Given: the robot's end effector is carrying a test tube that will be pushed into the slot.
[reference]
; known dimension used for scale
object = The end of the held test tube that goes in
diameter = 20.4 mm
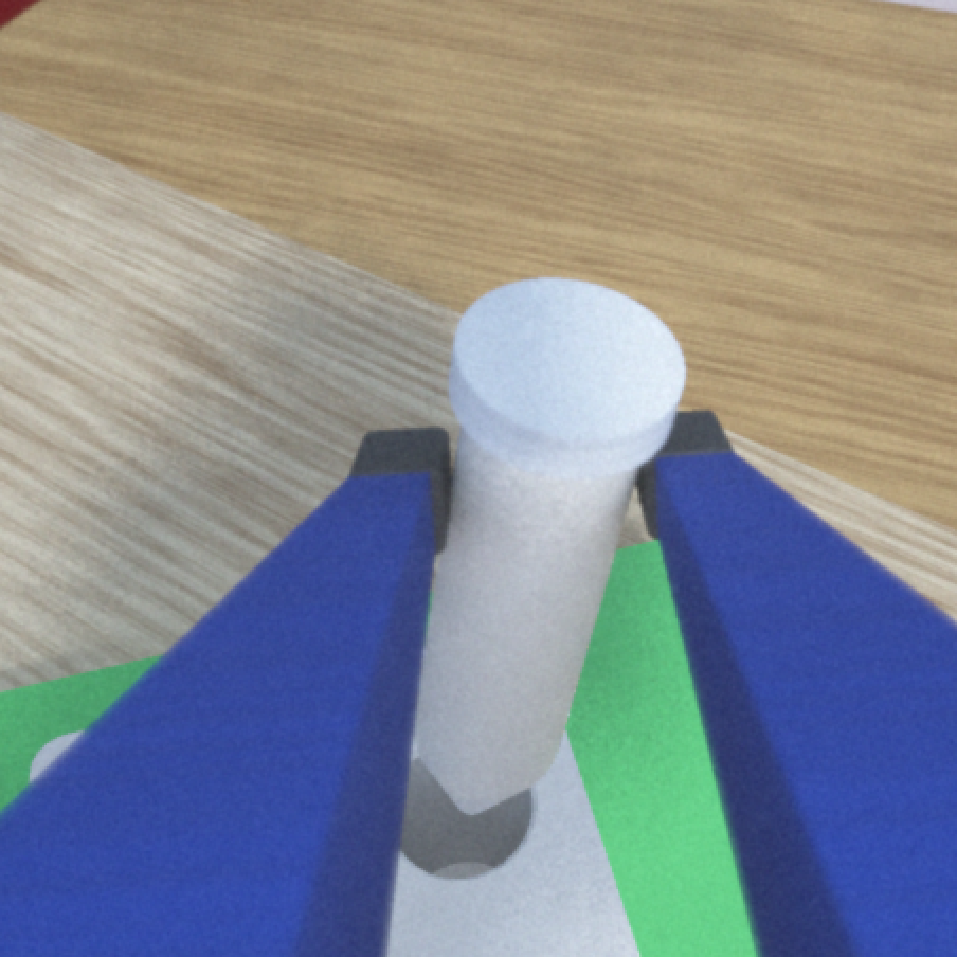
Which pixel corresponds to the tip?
[471, 797]
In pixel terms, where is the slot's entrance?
[461, 803]
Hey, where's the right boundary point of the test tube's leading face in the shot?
[489, 797]
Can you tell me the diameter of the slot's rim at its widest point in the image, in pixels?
146
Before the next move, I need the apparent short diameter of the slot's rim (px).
135
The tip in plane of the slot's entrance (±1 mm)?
no
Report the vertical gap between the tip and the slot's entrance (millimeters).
5.7
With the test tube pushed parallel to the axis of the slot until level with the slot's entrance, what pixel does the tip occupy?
[472, 817]
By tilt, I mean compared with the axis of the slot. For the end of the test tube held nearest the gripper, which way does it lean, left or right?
right
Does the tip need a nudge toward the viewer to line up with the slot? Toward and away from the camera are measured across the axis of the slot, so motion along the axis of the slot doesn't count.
no
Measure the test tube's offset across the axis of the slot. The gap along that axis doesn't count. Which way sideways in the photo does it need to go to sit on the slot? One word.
left
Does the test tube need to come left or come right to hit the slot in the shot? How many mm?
Left, 1.6 mm
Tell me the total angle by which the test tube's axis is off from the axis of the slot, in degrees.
7
